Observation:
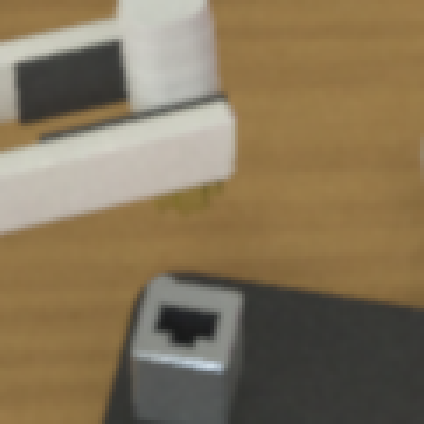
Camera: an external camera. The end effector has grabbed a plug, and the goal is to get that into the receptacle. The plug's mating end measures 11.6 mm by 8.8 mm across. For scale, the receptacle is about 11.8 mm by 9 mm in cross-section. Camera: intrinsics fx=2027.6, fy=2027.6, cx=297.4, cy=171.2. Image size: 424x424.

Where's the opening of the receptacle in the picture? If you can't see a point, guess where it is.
(187, 322)
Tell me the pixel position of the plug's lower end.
(185, 190)
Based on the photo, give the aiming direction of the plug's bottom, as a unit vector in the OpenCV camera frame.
[0.03, 0.63, 0.78]
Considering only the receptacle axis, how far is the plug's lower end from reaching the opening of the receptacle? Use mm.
41 mm
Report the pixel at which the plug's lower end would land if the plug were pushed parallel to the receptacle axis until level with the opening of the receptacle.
(187, 322)
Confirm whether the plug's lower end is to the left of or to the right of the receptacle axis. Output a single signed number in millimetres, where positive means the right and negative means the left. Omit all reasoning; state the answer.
0
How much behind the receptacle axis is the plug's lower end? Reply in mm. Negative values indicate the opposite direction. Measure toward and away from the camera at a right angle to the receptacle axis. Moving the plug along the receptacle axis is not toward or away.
0
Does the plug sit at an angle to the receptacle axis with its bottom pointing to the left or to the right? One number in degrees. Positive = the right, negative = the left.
+3
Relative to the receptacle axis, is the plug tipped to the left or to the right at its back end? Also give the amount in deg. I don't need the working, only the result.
left, 3°
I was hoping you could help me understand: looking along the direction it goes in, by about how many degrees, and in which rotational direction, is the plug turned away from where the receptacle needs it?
29° counterclockwise
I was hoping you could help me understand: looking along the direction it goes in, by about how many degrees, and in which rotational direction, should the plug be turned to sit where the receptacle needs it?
29° clockwise
